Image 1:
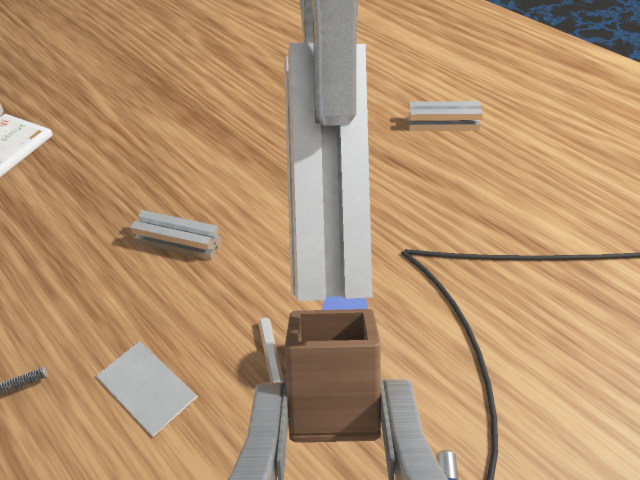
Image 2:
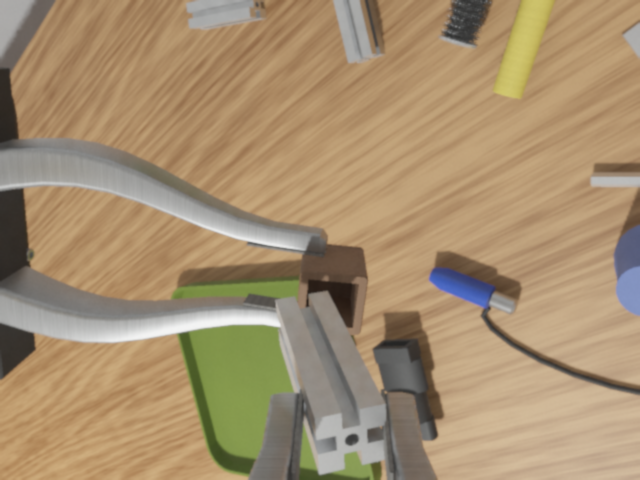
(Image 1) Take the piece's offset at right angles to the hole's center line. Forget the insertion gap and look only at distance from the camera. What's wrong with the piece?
Too close to the camera.
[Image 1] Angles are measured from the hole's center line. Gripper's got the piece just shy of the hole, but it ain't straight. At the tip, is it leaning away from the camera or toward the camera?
Toward
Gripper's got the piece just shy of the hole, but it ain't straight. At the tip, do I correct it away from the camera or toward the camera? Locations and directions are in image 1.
Away
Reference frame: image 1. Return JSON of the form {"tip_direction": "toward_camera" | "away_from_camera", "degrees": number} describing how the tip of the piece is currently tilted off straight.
{"tip_direction": "toward_camera", "degrees": 14}
